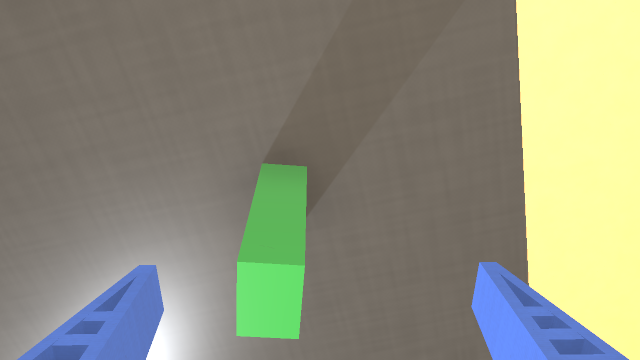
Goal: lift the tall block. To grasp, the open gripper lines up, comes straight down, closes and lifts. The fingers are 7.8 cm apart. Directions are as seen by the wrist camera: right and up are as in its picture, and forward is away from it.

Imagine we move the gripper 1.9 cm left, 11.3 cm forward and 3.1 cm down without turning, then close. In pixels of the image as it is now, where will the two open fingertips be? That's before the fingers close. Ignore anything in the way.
(201, 296) and (359, 294)

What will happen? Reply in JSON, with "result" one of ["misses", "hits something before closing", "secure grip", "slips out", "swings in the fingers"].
{"result": "secure grip"}
